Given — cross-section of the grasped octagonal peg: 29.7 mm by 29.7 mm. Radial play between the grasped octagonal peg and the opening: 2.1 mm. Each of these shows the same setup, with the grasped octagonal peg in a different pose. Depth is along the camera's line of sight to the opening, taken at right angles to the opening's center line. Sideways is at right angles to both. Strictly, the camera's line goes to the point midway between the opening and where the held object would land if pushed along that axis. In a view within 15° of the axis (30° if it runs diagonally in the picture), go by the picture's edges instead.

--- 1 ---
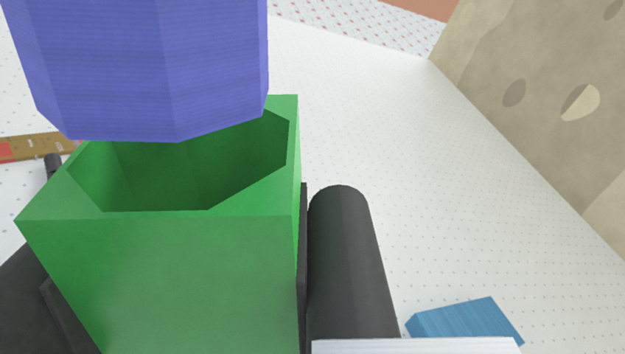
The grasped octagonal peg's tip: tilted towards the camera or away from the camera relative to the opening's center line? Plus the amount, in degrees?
5 degrees towards

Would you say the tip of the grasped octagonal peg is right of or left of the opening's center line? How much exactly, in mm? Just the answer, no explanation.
1.5 mm left

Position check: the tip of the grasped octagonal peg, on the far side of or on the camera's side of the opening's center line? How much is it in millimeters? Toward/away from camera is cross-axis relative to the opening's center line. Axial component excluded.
2.2 mm to the camera's side

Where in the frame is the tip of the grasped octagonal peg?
(164, 98)

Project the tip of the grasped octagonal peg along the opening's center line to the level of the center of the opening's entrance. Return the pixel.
(179, 151)

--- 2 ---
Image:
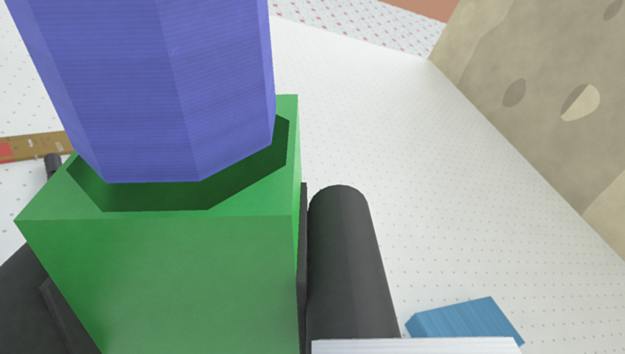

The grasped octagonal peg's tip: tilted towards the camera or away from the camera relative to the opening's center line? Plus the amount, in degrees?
0 degrees

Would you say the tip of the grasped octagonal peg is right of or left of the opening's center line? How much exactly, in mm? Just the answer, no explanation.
0.0 mm

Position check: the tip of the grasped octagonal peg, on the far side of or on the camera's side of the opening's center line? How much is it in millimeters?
0.0 mm

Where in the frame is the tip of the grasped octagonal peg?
(182, 126)

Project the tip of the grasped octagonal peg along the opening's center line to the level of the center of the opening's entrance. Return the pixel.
(187, 143)

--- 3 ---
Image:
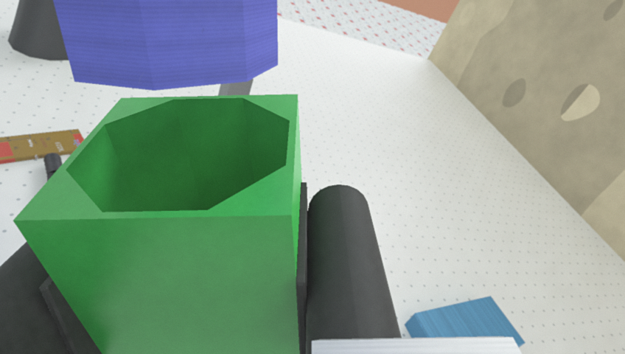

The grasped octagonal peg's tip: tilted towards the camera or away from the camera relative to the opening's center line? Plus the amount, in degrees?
8 degrees towards

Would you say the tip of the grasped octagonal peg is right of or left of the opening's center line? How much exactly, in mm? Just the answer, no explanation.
1.7 mm right

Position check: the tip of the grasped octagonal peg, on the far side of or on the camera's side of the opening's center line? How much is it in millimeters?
5.7 mm to the far side

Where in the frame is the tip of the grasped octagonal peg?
(179, 64)

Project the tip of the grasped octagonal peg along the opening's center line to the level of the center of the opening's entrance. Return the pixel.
(193, 125)

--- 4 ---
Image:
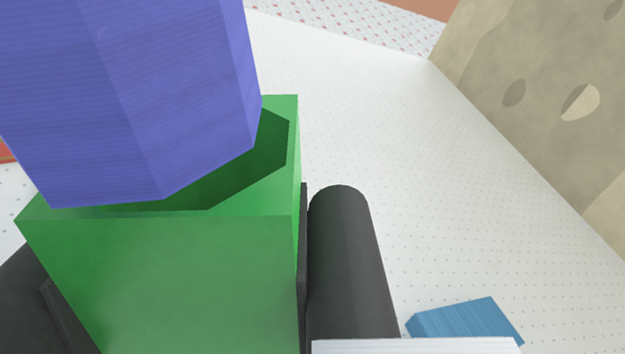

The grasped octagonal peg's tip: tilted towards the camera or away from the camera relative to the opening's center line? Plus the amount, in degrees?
2 degrees towards

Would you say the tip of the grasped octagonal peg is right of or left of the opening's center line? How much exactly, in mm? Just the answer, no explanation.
4.5 mm left

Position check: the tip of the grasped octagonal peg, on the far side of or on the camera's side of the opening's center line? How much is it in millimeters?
7.9 mm to the camera's side

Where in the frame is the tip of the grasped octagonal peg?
(151, 133)

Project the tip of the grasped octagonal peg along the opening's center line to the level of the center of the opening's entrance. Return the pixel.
(165, 175)
